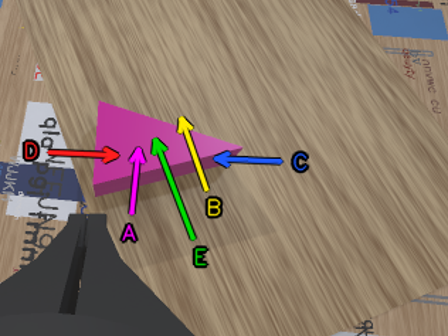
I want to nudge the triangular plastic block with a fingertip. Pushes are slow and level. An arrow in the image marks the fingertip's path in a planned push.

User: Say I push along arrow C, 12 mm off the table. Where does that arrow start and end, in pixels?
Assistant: From (280, 161) to (216, 158)

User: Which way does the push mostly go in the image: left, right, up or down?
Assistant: left

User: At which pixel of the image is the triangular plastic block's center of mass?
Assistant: (142, 151)

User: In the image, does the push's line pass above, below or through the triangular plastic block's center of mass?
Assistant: Through it

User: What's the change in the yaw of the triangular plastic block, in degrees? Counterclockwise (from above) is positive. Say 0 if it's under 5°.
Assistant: 0
